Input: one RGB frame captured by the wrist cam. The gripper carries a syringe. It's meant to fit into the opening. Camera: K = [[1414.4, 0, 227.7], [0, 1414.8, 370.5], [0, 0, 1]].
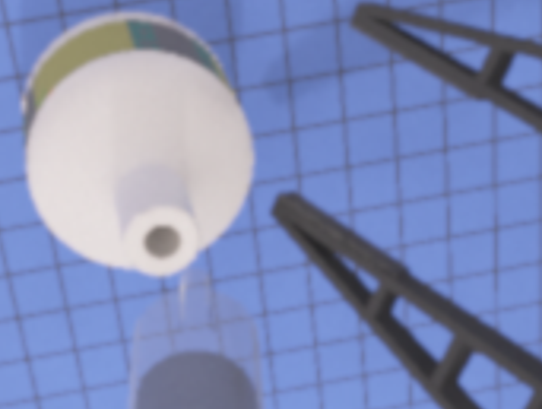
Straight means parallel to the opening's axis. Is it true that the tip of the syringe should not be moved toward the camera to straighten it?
No
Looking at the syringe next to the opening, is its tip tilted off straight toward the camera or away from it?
Its tip is tilted off away from the camera.
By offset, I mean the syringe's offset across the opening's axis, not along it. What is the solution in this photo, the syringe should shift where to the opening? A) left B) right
A
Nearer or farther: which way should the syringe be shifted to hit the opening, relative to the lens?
Farther
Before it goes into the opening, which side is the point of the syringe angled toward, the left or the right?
It's angled toward the right.
